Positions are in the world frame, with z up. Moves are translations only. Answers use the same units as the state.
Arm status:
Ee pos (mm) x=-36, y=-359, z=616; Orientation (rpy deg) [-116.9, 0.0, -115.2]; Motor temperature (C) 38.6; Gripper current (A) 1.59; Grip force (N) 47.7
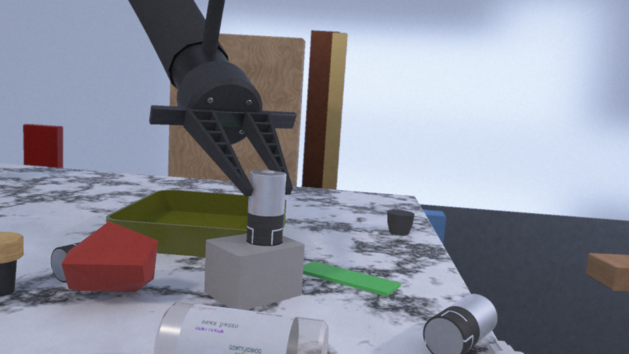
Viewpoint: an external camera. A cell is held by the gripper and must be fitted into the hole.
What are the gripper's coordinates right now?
x=-36, y=-359, z=616
